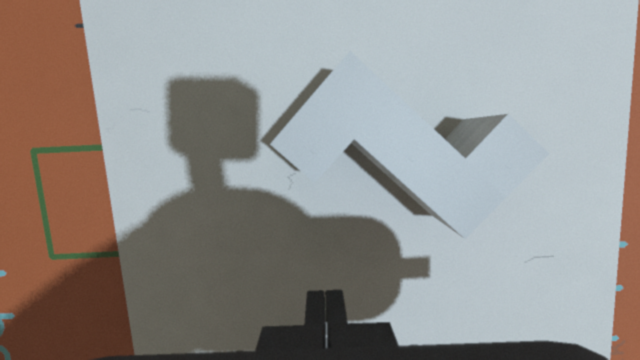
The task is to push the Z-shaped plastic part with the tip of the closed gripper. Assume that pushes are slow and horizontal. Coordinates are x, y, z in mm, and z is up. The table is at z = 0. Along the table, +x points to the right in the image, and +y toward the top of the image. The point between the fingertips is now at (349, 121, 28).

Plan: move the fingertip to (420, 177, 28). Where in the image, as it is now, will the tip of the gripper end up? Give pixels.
(531, 152)

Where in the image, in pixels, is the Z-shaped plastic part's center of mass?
(398, 147)

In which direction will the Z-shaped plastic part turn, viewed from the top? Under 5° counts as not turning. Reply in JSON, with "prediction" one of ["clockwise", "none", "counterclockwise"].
{"prediction": "counterclockwise"}

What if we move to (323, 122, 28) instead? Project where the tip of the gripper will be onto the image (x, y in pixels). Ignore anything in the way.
(254, 303)

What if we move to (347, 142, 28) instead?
(321, 249)

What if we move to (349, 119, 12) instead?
(324, 287)
